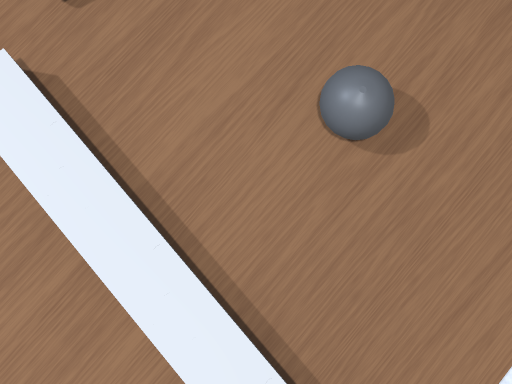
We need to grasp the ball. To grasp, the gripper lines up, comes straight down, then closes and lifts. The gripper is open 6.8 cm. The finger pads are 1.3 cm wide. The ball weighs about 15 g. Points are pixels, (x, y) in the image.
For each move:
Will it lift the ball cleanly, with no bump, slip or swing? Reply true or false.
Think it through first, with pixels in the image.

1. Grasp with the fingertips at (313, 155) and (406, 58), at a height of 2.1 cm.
Way in: clear.
The fingers overlap it by 1.5 cm from their tips.
Width at the pads: 3.4 cm
Once gripped, the pads press on it about 10° from head-on.
Weight: about 15 g
Center of mass: (356, 102), 0.3 cm horizontally from the middle of where it's gripped
The pads can hold that.
Answer: true
